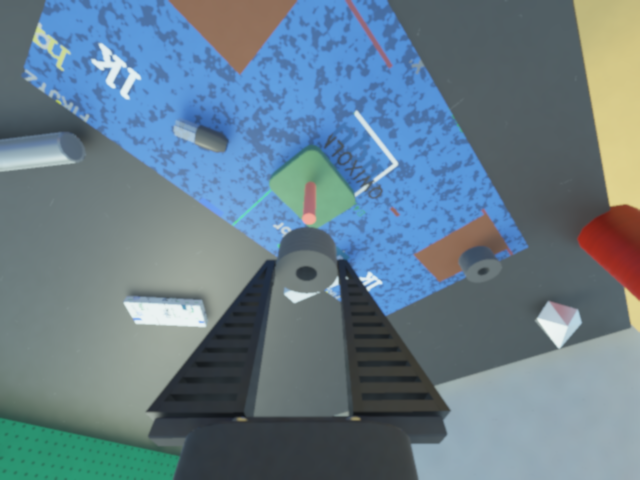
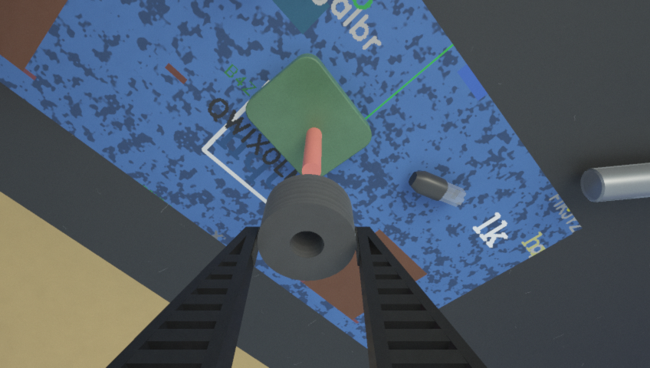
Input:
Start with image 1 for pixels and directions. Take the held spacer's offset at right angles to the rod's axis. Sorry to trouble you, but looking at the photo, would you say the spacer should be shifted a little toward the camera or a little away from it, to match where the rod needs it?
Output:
away
